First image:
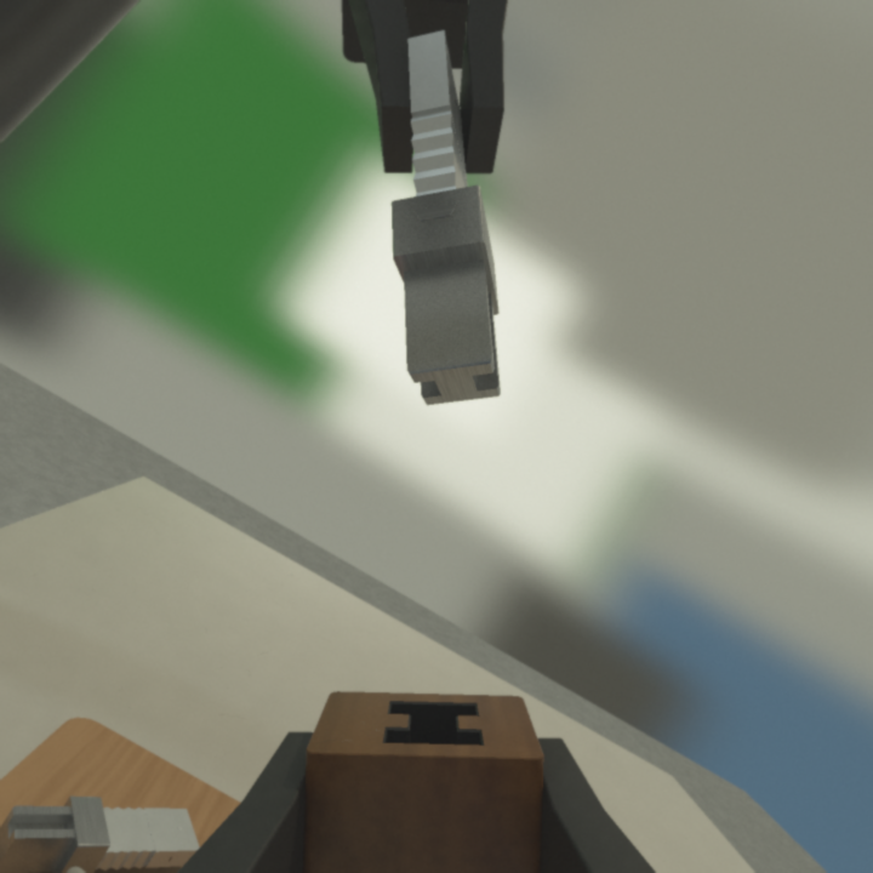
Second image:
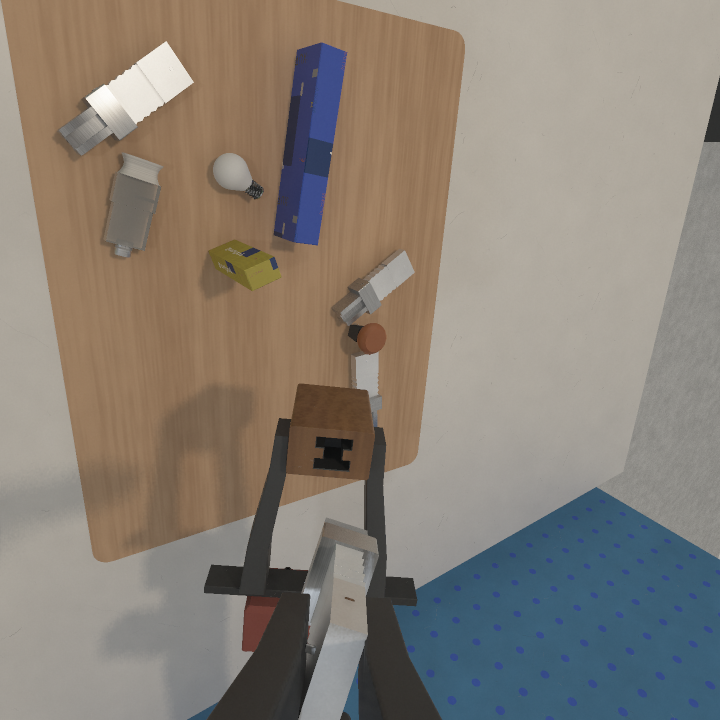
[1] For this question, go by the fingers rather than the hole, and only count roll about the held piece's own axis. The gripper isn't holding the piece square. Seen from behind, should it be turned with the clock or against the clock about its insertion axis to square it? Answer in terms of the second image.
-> It should be turned against the clock.

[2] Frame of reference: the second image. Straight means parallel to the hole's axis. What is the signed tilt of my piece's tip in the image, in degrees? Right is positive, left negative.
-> 2°

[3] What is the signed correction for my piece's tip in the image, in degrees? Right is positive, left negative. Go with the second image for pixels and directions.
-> -2°

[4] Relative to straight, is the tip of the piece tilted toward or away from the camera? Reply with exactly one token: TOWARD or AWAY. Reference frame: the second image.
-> AWAY

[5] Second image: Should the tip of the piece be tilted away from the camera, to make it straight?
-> No

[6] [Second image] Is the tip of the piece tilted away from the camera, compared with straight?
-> Yes

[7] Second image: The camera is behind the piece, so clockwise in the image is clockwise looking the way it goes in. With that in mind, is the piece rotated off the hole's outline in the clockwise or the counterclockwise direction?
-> It's rotated off in the clockwise direction.

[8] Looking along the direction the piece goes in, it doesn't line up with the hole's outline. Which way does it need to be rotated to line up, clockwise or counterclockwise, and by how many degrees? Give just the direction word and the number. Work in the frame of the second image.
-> counterclockwise 12

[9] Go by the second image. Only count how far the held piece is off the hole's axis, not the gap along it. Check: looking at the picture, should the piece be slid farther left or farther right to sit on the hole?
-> Farther left
